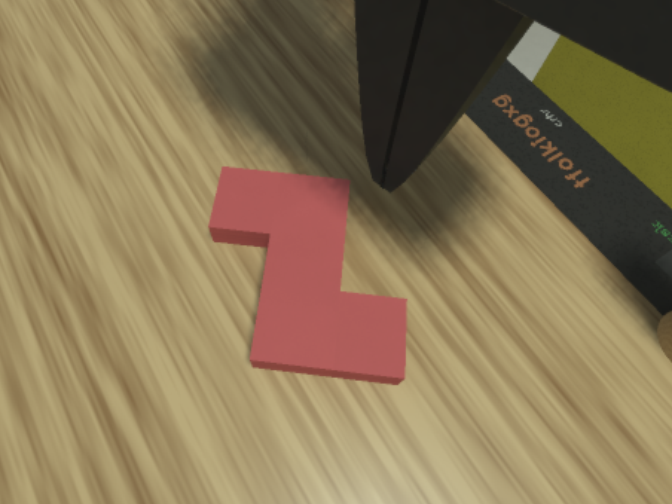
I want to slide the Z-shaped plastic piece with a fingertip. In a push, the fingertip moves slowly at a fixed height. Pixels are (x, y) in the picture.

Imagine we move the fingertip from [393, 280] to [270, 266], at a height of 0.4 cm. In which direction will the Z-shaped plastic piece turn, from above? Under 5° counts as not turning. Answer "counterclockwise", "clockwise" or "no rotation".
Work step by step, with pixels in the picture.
In the picture, it goes mostly left.
The center of mass is at [304, 268].
The push's line passes through the center of mass.
Pushing left, through the center of mass, slides it with almost no turn.
Answer: no rotation
